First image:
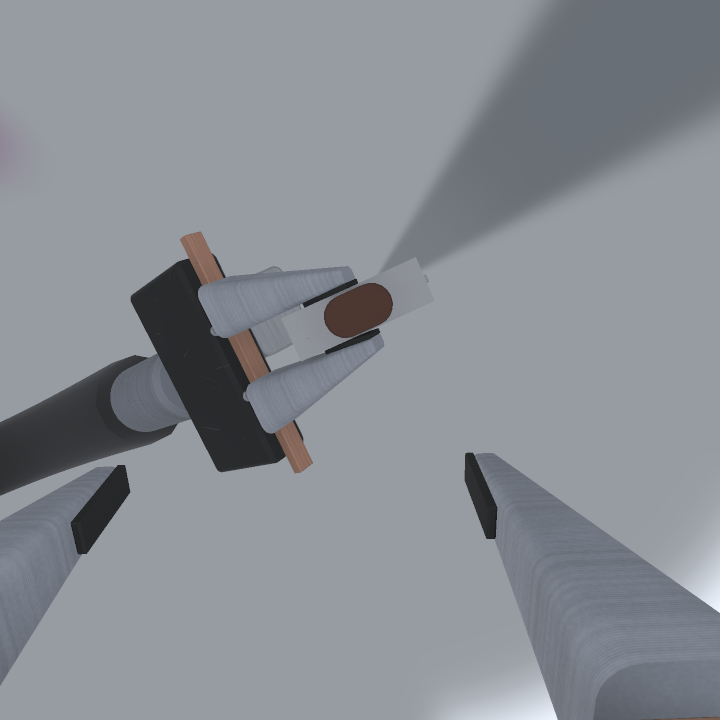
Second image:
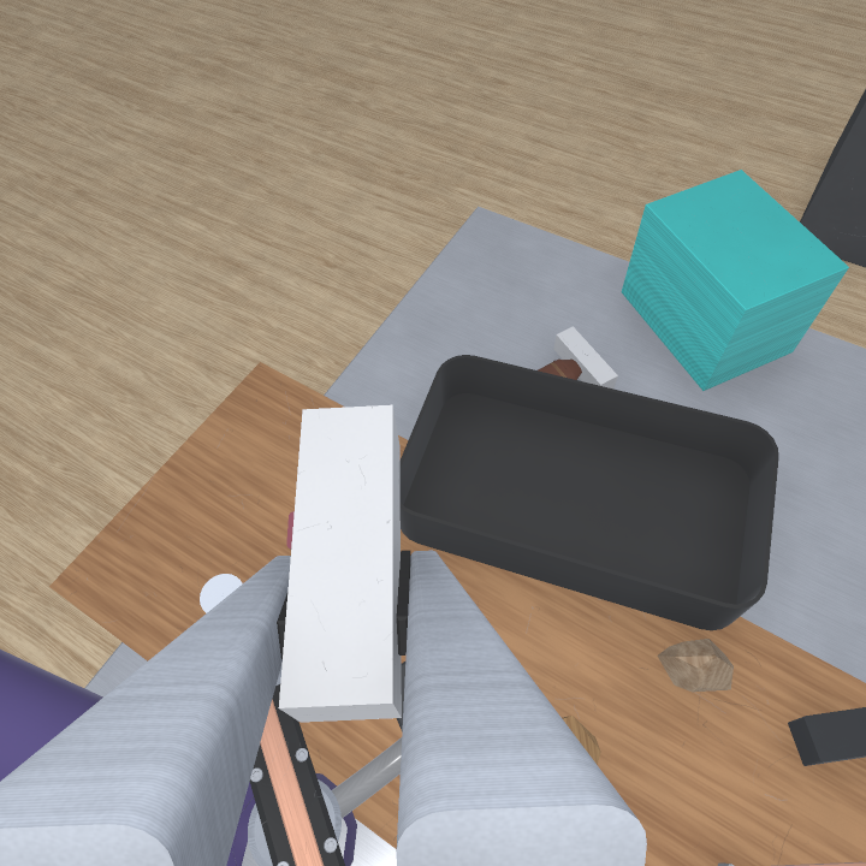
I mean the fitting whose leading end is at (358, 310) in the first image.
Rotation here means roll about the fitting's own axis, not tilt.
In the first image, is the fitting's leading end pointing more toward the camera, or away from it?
Toward
